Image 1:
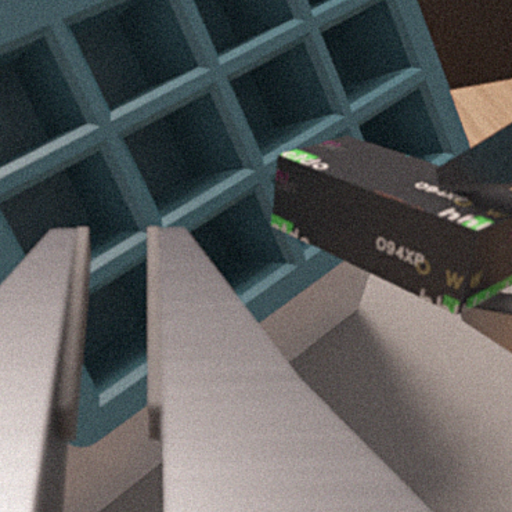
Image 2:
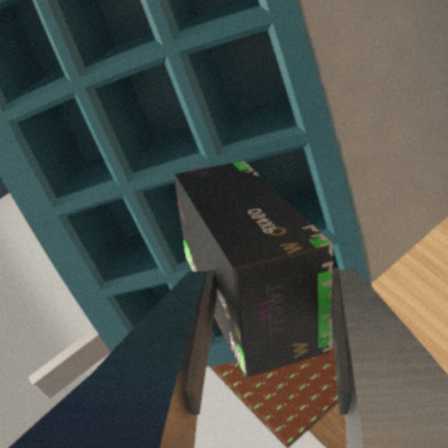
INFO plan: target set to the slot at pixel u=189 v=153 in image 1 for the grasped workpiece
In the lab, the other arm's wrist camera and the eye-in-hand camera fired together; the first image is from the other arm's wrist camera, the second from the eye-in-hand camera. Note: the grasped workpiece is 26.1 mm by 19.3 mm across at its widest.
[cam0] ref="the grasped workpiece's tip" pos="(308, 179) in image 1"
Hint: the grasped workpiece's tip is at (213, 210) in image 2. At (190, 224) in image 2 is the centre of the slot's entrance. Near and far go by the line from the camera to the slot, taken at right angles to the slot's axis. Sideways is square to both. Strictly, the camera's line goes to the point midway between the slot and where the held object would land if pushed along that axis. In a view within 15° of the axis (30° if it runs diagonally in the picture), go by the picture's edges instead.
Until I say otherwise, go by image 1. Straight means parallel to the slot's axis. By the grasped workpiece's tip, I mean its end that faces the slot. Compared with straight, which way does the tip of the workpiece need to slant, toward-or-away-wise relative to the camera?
Away from the camera
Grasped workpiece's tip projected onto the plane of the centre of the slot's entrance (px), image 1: (255, 186)
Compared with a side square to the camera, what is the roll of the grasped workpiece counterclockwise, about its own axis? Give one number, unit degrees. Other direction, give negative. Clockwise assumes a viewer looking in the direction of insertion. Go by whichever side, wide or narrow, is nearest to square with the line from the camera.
26.6
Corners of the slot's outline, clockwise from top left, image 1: (126, 136), (213, 90), (248, 167), (165, 218)
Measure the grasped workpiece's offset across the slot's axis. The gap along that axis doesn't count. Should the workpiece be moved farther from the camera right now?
No
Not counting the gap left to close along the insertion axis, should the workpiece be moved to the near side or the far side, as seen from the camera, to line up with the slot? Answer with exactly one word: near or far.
near
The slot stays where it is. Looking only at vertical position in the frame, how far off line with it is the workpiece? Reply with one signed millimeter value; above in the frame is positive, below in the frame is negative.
-12.2 mm
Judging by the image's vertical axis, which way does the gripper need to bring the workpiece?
Up
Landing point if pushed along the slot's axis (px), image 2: (224, 172)
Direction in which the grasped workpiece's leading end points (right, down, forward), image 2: [-0.40, -0.47, 0.79]
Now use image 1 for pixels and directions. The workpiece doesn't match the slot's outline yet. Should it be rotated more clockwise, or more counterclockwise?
It should be rotated more counterclockwise.
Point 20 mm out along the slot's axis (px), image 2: (179, 258)
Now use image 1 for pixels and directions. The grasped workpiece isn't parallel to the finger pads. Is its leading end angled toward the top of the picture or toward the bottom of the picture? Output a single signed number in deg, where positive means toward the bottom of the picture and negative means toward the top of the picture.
-22.9
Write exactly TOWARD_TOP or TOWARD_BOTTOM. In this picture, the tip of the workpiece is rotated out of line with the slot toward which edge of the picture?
TOWARD_TOP
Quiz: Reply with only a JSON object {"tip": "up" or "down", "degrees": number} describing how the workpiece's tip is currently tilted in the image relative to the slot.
{"tip": "up", "degrees": 23.1}
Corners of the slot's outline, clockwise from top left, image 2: (140, 194), (207, 175), (239, 252), (176, 267)
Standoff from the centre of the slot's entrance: 24.1 mm
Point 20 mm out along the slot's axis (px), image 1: (229, 144)
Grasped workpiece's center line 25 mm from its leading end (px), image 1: (387, 210)
